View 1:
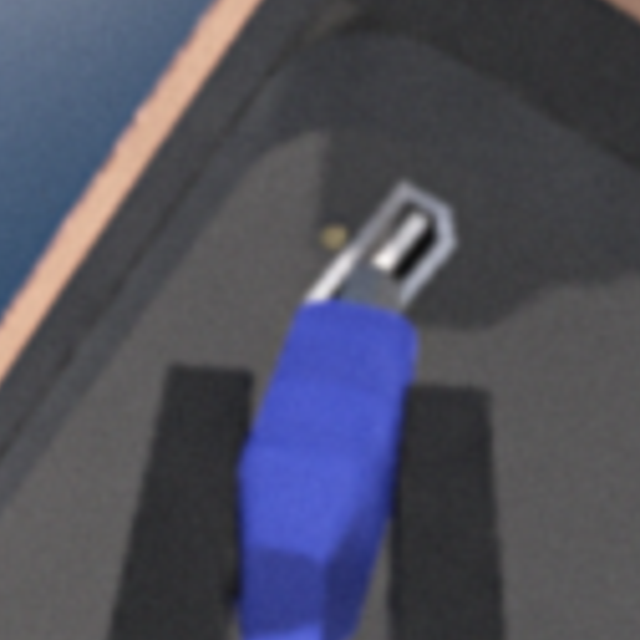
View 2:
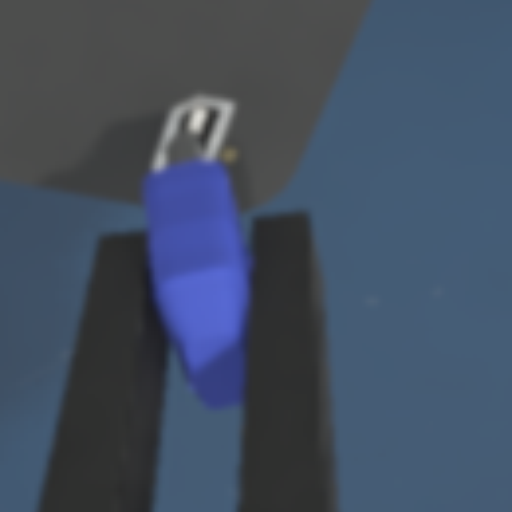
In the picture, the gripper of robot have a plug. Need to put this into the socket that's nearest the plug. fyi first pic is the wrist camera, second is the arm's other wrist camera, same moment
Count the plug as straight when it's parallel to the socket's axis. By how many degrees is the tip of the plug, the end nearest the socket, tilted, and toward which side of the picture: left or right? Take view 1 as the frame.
6° to the right
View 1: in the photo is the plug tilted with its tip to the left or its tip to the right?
right
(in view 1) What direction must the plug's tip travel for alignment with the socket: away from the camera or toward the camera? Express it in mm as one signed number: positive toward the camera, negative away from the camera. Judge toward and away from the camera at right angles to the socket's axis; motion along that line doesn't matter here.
2
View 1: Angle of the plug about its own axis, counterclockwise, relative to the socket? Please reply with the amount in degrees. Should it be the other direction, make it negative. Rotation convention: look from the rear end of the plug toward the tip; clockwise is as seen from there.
28
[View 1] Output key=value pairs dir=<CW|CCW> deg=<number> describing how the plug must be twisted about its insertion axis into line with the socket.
dir=CW deg=28
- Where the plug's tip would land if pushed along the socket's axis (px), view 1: x=380, y=279
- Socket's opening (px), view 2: x=189, y=145
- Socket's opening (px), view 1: x=385, y=265
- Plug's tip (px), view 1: x=372, y=327
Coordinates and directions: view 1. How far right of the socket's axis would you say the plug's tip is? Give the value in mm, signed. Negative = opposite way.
0
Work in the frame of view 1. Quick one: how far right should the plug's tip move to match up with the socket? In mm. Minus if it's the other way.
0
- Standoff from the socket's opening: 7 mm
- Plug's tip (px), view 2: x=189, y=172
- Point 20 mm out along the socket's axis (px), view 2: x=190, y=258
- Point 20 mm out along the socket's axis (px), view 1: x=362, y=415
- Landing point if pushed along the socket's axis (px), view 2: x=189, y=136
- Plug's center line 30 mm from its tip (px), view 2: x=217, y=350
